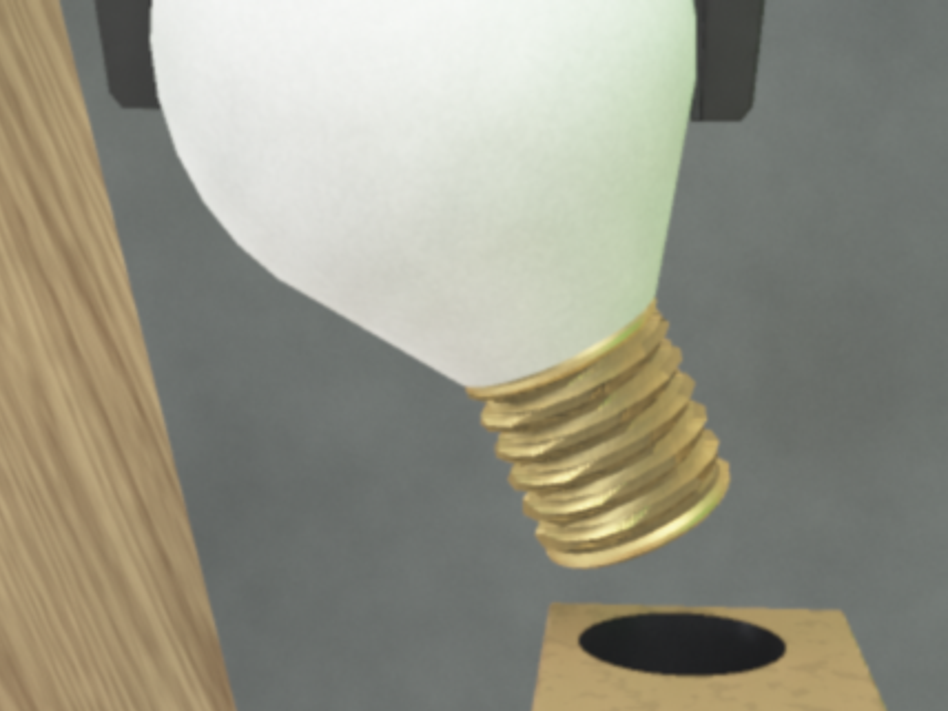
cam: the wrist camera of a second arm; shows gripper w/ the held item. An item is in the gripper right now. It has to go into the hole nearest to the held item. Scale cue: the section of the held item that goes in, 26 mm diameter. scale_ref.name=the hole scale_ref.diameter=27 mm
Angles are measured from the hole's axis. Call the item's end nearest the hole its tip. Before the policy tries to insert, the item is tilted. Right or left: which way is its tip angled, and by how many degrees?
Right, 24 degrees
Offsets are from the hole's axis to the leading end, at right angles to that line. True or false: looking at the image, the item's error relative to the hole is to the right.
False
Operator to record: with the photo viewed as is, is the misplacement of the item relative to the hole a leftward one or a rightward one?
Leftward
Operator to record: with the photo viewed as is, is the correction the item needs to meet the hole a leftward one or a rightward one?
Rightward
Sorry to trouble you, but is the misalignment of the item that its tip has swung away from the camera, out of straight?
Yes
